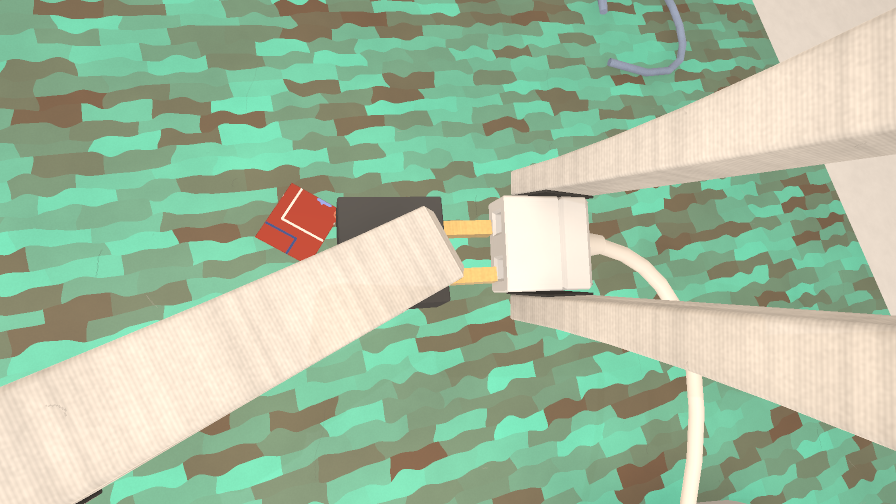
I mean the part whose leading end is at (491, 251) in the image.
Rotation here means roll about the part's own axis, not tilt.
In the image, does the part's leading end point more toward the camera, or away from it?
Away
